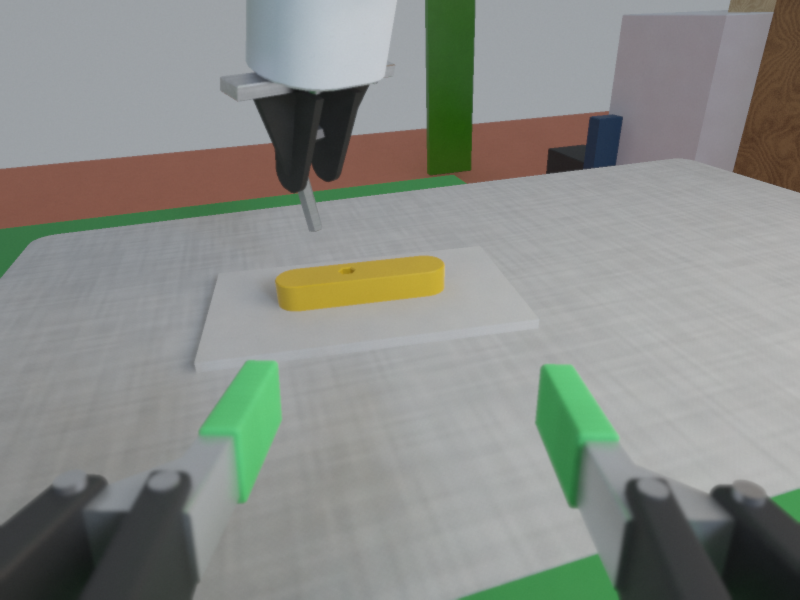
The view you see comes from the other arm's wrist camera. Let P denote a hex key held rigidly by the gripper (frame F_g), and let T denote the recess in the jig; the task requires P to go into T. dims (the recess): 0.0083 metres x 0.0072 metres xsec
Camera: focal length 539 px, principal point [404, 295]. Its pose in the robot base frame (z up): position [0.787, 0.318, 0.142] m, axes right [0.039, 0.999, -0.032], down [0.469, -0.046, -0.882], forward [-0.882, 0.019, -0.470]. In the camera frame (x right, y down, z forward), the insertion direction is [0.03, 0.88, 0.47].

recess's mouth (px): [346, 270]
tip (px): [315, 229]
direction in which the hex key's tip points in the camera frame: [0.18, 0.85, 0.49]

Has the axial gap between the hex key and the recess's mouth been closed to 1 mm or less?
no
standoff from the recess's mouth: 24.1 mm
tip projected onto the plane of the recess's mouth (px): [320, 271]

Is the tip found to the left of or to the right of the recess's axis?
left

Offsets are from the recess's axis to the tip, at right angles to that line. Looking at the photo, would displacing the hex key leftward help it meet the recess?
No

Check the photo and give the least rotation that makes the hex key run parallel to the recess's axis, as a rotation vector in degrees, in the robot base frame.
[-9, -1, 0]

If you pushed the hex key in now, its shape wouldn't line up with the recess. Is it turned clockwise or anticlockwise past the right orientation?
It's turned anticlockwise past it.

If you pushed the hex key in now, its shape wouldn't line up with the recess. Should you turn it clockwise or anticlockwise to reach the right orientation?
Turn it clockwise.

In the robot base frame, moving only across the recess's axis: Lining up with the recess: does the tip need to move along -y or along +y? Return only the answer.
+y

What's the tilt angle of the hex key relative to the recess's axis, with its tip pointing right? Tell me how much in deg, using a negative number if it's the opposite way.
+9

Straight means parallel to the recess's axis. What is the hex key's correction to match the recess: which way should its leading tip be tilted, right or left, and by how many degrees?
Left, 9 degrees

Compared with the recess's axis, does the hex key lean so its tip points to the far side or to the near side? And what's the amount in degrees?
0°

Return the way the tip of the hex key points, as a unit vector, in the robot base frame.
[-0.02, 0.15, -0.99]
